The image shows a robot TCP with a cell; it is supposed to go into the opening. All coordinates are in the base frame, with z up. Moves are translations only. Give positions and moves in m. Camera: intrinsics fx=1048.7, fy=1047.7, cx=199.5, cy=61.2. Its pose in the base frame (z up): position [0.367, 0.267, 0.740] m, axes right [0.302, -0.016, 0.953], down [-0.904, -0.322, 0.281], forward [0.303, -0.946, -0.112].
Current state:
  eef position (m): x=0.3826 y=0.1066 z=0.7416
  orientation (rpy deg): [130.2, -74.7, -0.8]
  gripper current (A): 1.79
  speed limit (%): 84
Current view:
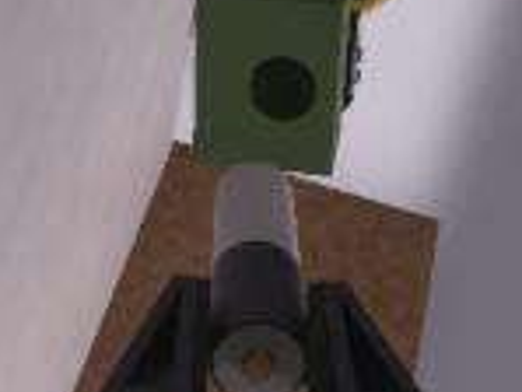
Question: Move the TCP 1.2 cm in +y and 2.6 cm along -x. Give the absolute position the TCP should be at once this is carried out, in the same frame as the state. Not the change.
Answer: x=0.3566 y=0.1186 z=0.7416
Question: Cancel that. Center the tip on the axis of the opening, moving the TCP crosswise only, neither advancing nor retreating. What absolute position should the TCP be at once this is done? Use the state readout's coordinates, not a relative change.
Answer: x=0.3878 y=0.1110 z=0.7404
